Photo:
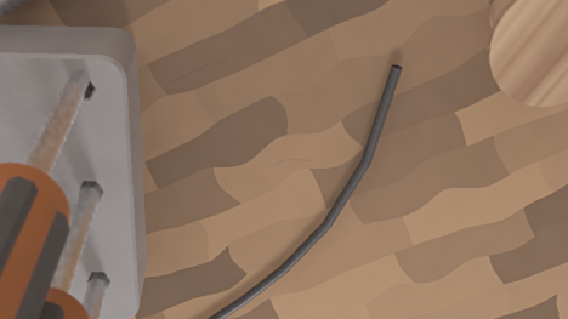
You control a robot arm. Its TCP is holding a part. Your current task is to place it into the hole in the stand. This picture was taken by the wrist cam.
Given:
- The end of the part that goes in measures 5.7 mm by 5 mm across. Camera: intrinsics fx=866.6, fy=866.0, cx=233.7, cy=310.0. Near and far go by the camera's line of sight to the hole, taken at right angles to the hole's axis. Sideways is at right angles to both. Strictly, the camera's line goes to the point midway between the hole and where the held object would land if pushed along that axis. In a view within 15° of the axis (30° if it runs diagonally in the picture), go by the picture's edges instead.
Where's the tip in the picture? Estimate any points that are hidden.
(79, 79)

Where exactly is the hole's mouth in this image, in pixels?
(82, 88)

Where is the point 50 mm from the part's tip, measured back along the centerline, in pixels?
(41, 160)

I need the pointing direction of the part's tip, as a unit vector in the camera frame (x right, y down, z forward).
[0.02, -0.57, 0.82]

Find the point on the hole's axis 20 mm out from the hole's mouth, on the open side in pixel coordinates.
(68, 116)

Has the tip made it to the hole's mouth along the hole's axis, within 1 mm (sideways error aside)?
yes

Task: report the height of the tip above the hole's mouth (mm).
0.2 mm

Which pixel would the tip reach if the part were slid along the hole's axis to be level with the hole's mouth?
(79, 78)

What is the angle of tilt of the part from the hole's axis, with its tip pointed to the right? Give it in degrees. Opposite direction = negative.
0

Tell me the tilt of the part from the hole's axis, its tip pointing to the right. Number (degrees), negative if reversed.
0

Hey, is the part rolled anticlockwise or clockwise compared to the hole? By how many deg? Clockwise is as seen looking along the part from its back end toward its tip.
0°

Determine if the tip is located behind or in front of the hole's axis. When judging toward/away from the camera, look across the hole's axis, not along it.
in front

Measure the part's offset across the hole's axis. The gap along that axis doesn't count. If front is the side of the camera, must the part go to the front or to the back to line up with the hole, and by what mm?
To the back, 2.0 mm.

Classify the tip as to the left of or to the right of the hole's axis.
left

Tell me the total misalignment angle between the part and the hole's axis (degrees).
1°

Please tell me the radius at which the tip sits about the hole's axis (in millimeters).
2.6 mm
